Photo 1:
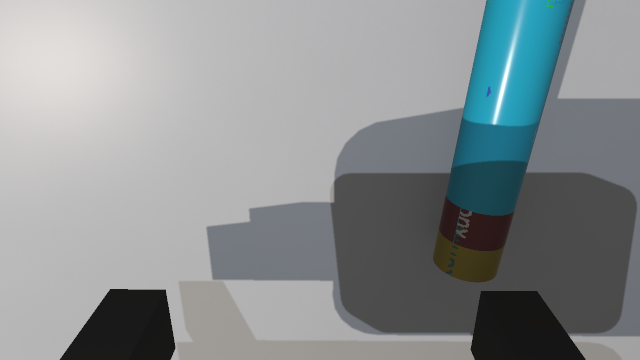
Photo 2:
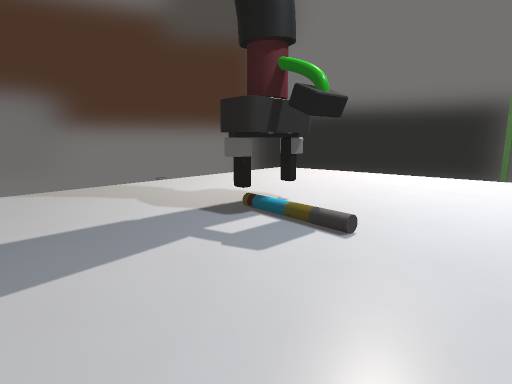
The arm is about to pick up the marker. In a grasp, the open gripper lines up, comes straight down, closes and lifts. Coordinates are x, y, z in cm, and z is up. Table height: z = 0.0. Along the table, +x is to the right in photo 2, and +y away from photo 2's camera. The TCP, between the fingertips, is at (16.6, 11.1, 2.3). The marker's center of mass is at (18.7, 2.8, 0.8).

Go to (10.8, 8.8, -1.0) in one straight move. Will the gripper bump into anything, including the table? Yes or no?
Yes
